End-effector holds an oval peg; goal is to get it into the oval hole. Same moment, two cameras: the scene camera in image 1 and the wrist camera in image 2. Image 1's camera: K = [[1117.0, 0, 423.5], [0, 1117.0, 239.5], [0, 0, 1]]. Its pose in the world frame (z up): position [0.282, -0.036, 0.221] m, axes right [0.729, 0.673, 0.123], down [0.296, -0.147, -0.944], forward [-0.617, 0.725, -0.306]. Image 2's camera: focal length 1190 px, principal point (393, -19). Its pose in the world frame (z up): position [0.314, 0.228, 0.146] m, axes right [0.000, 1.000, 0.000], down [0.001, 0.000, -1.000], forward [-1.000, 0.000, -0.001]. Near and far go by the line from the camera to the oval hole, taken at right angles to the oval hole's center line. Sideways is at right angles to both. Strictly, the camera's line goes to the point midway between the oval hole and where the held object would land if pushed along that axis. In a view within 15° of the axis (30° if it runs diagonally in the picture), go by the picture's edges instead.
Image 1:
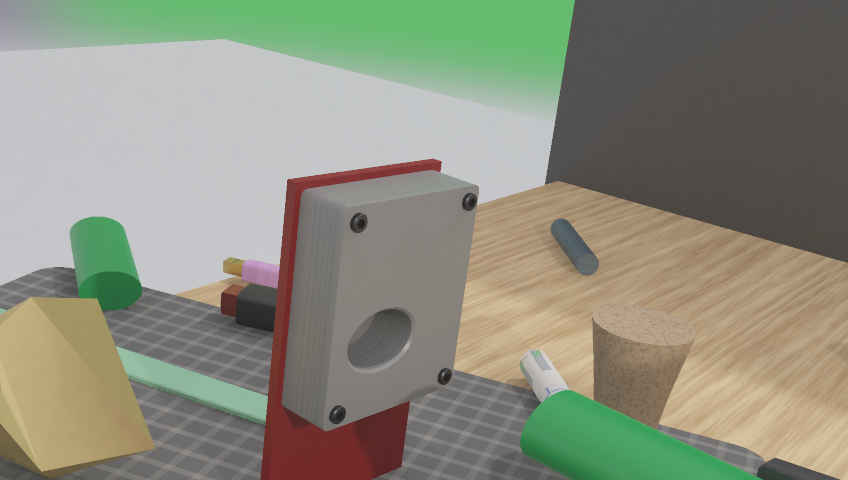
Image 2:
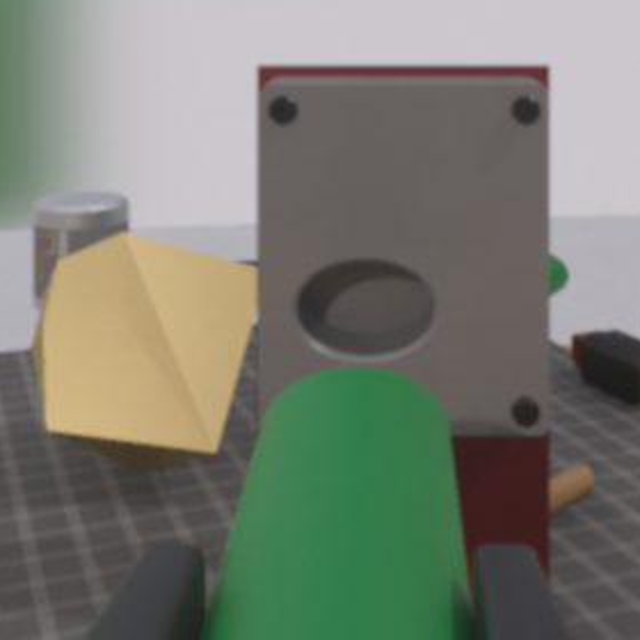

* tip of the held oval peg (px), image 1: (551, 423)
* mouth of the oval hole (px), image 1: (382, 340)
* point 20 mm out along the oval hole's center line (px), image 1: (425, 361)
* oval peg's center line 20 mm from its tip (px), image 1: (607, 451)
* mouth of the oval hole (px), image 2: (365, 310)
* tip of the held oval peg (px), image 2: (355, 430)
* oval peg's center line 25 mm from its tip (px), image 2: (349, 498)
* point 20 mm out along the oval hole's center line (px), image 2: (363, 337)
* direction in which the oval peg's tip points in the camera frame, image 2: [0.00, 0.00, 1.00]
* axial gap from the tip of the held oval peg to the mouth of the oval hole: 71.2 mm
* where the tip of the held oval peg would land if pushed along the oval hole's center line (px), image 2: (365, 309)
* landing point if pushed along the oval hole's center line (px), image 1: (382, 339)

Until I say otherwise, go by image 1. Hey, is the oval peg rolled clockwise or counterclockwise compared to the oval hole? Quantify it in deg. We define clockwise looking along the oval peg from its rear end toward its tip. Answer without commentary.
0 deg

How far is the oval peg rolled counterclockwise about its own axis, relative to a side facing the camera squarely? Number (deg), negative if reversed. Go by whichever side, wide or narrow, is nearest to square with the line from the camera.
30

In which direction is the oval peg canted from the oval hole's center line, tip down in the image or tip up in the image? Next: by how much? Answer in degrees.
0 deg

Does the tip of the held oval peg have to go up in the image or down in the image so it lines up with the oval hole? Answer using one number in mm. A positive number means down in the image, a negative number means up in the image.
0.2

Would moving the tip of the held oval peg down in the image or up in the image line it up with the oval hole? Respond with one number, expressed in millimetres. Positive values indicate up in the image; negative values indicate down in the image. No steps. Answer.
-0.2
